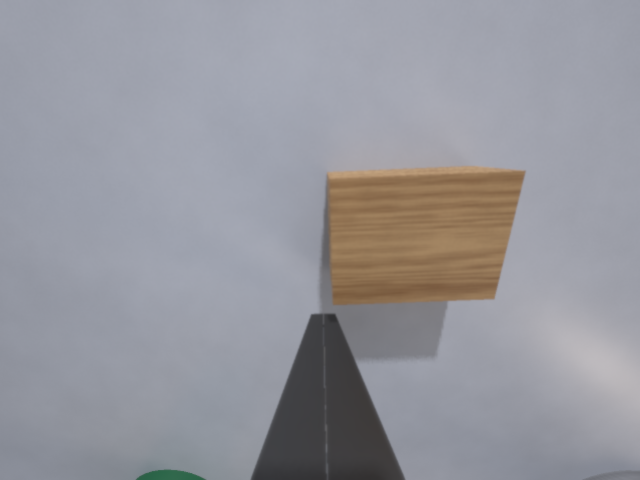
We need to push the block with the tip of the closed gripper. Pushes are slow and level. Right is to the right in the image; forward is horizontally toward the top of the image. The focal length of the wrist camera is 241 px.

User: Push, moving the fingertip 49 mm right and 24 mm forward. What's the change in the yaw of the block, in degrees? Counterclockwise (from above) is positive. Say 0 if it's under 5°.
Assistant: 12

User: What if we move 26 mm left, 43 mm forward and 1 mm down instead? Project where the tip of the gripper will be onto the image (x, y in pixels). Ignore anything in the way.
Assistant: (257, 230)
